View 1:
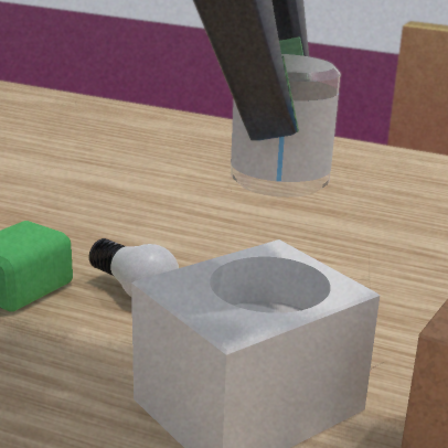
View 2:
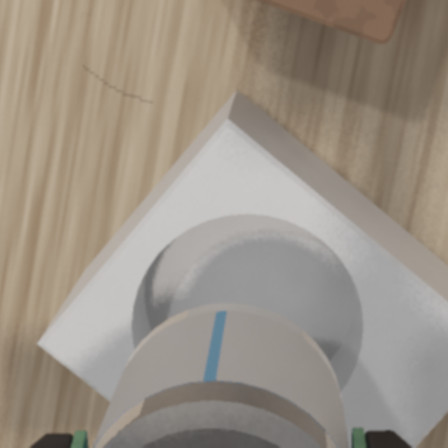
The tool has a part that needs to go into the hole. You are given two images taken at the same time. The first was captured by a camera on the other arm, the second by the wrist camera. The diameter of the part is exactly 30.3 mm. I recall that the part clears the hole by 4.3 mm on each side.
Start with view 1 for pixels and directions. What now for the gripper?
It's lined up and straight, so push it straight in.
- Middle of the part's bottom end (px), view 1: [279, 181]
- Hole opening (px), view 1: [270, 282]
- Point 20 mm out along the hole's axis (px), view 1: [274, 225]
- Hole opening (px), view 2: [247, 327]
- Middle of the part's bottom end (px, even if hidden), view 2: [229, 406]
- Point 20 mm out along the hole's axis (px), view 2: [244, 372]
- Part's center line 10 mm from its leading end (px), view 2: [225, 439]
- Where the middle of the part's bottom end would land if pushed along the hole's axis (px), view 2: [238, 323]
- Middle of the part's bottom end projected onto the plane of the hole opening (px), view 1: [273, 280]
